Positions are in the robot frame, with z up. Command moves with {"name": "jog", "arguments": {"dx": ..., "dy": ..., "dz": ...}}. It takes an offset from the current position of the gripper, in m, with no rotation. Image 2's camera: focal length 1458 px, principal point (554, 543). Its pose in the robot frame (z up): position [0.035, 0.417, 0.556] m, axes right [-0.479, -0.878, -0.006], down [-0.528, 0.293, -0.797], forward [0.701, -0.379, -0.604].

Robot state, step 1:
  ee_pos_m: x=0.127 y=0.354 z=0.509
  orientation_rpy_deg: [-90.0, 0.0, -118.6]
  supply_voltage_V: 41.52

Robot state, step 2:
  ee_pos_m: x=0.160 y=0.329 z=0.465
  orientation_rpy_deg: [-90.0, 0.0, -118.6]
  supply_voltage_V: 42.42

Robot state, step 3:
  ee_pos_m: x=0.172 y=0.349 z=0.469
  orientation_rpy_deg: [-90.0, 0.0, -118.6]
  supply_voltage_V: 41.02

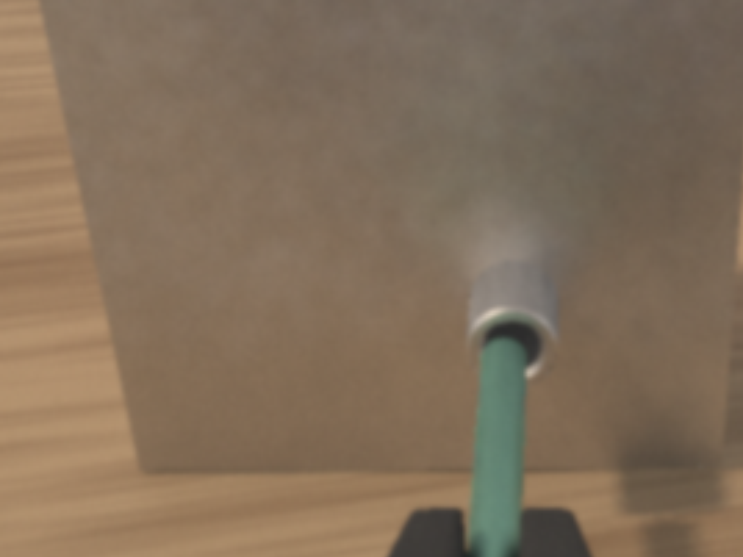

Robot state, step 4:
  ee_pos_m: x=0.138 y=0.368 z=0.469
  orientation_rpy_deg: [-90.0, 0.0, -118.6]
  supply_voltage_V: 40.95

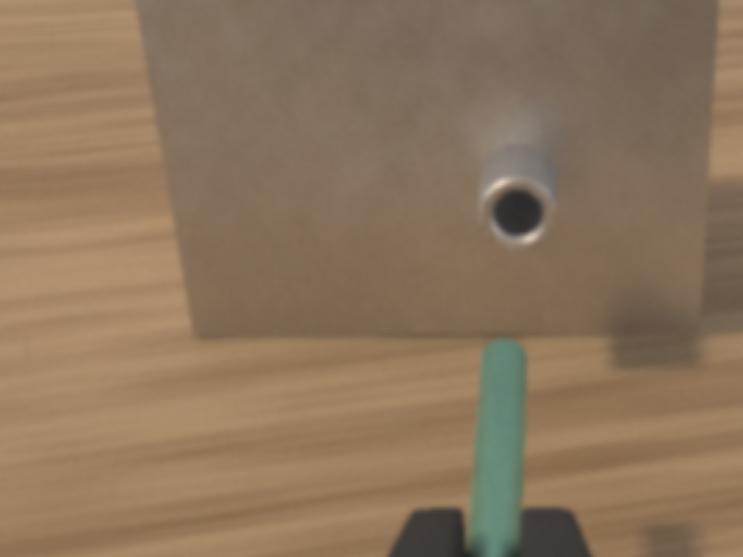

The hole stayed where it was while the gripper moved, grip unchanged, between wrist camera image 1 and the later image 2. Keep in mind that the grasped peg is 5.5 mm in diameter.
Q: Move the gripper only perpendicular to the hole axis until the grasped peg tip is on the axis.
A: {"name": "jog", "arguments": {"dx": 0.000, "dy": -0.001, "dz": 0.000}}
